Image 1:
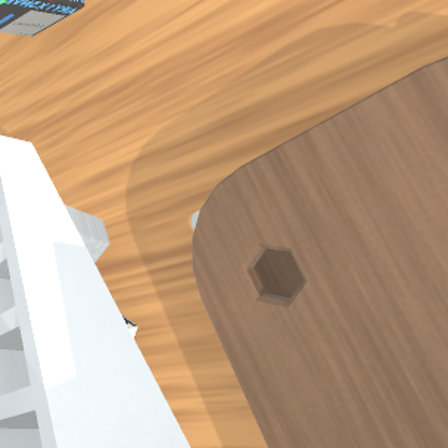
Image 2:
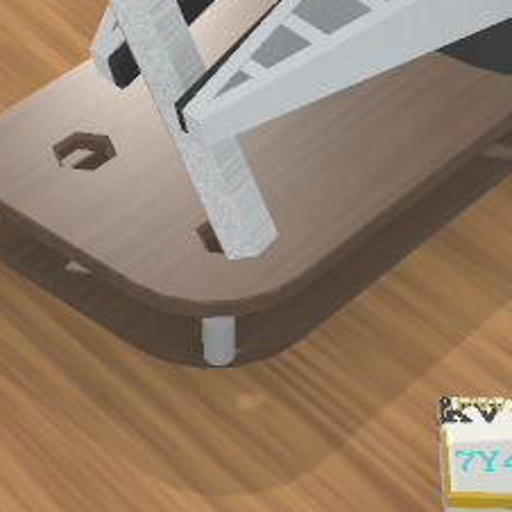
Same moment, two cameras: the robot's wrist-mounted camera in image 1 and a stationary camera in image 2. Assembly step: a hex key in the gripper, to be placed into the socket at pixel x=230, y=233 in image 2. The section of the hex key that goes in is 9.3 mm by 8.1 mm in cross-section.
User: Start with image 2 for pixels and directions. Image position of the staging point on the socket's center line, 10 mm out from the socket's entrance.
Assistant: [230, 186]

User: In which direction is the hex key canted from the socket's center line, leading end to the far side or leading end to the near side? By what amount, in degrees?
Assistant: 3° to the near side

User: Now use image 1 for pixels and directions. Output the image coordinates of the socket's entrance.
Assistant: [272, 274]

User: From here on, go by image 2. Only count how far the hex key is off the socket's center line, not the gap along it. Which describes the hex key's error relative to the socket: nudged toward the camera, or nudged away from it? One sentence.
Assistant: It's nudged toward the camera.

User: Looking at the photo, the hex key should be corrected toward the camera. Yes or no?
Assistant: No

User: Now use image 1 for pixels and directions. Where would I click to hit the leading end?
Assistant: [88, 240]

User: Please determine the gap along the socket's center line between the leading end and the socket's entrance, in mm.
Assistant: 19.5

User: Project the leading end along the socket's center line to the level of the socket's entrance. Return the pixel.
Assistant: [152, 229]

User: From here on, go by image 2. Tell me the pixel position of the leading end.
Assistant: [249, 242]

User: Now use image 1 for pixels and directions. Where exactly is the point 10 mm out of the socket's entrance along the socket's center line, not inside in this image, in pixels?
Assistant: [243, 284]

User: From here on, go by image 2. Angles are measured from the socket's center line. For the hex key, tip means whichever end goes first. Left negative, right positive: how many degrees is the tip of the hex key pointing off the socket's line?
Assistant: 20°

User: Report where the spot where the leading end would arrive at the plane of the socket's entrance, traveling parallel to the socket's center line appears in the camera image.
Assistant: [249, 338]

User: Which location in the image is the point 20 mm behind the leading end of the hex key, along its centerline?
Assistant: [202, 136]
